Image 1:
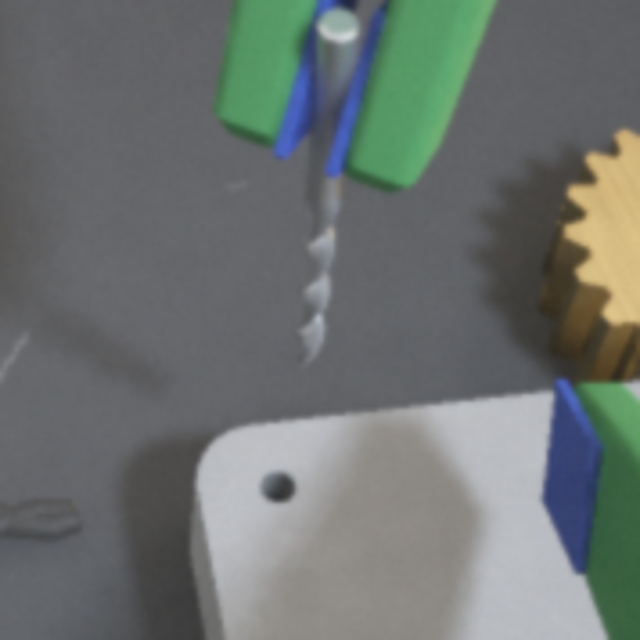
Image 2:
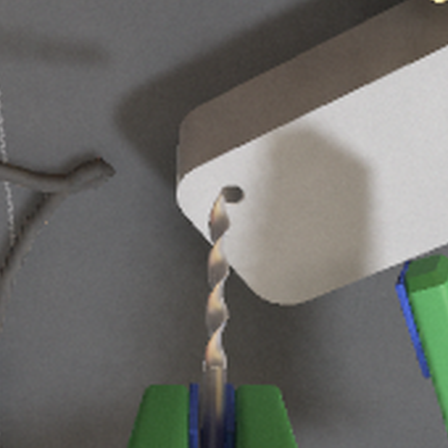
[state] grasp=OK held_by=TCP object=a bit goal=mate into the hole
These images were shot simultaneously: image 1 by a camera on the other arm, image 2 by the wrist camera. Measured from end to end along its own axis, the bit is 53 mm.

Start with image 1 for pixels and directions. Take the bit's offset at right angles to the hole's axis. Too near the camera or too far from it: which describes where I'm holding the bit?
Too far from it.
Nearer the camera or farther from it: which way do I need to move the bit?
Nearer the camera.
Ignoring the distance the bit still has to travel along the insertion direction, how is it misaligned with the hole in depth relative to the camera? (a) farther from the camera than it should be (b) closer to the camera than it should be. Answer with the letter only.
a
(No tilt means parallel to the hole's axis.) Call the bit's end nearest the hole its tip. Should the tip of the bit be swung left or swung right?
It should be swung left.
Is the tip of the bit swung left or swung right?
It's swung right.
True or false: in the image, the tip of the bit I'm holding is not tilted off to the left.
True
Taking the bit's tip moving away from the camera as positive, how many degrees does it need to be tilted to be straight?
-6°
